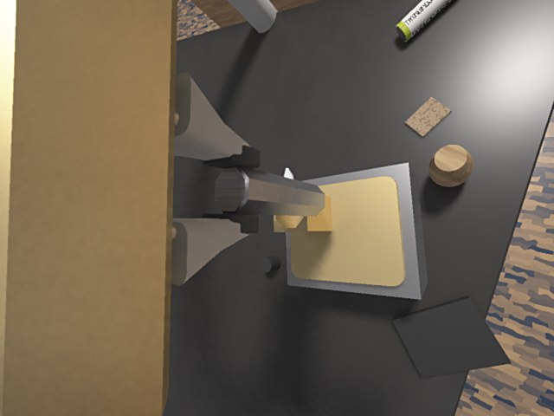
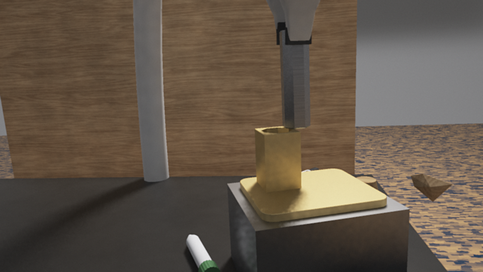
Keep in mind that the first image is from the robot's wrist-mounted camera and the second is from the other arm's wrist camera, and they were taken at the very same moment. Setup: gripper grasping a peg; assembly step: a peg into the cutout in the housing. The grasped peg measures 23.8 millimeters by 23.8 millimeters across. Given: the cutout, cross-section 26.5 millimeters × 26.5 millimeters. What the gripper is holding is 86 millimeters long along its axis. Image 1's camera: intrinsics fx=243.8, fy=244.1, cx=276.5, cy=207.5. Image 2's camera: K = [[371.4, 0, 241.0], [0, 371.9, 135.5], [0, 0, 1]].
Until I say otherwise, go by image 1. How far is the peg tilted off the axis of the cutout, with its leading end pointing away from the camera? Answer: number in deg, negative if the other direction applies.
-1
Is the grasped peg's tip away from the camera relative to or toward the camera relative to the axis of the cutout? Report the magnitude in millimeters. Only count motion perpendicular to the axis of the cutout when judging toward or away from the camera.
Toward, 19.2 mm
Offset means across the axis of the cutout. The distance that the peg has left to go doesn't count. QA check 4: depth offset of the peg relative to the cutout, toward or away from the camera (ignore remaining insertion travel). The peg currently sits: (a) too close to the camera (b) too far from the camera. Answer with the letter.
a
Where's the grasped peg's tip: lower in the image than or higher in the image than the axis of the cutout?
Higher
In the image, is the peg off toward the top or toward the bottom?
Top
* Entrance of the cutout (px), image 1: (289, 211)
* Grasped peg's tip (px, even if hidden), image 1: (311, 201)
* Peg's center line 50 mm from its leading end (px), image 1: (272, 195)
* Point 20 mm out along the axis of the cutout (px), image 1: (275, 210)
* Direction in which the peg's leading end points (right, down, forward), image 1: [0.59, 0.04, 0.81]
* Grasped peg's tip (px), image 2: (296, 126)
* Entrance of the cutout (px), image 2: (276, 130)
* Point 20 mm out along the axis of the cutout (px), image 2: (276, 108)
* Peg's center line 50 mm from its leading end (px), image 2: (294, 71)
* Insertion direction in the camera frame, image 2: [0.05, 0.98, 0.20]
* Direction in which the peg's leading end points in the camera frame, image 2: [0.06, 0.97, 0.22]
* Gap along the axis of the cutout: 0.5 mm
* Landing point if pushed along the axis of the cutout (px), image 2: (296, 127)
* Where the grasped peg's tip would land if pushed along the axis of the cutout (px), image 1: (311, 201)
